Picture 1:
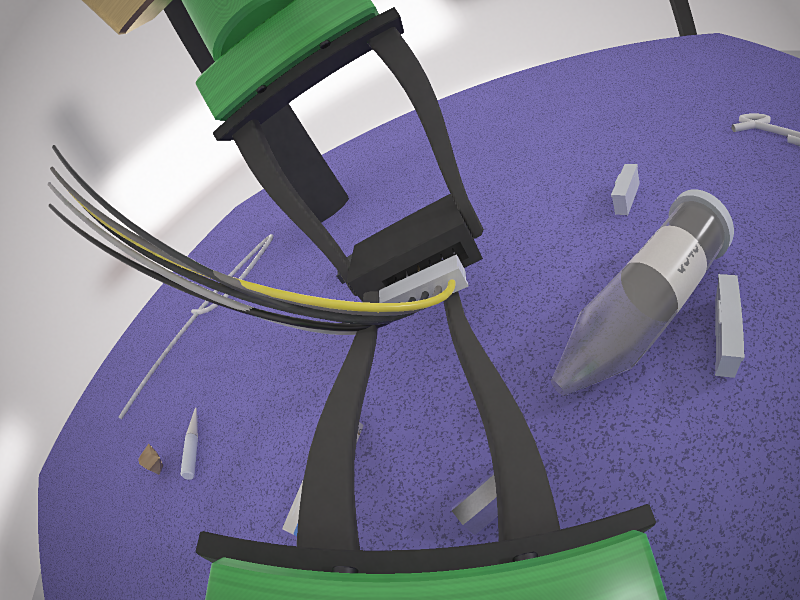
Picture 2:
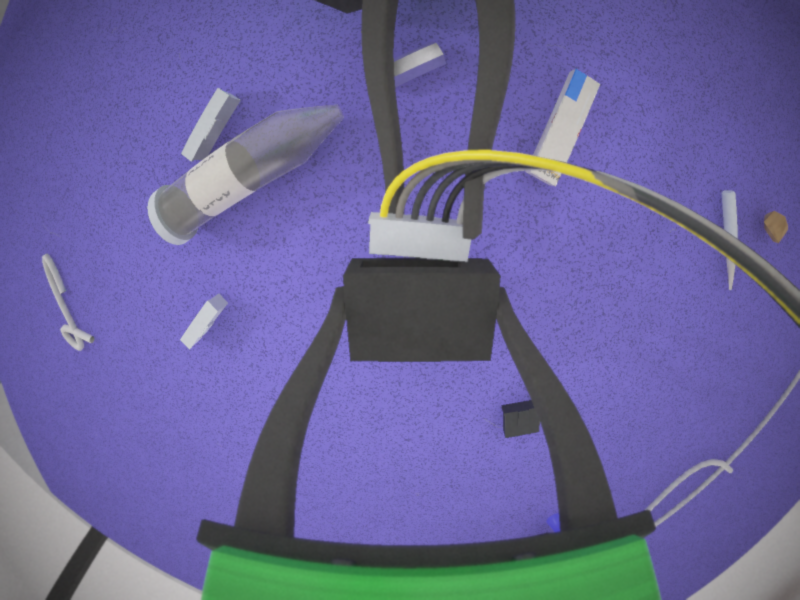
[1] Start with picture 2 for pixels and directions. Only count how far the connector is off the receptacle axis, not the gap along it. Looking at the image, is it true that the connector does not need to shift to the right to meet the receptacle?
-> Yes
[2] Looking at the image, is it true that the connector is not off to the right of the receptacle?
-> No
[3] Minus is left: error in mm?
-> 3.1 mm
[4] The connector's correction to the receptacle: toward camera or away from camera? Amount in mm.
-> Toward camera, 2.1 mm.
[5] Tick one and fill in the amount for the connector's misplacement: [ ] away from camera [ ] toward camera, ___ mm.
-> Away from camera, 2.1 mm
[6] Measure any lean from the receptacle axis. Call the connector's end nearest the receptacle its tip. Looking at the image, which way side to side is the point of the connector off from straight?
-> Left
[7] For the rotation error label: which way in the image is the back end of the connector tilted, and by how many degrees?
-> Right, 5°
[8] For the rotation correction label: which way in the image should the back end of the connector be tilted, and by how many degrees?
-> Left, 5°
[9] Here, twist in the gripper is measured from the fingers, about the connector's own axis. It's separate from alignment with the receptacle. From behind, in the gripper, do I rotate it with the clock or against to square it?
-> with
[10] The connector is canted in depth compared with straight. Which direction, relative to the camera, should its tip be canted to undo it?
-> Toward the camera
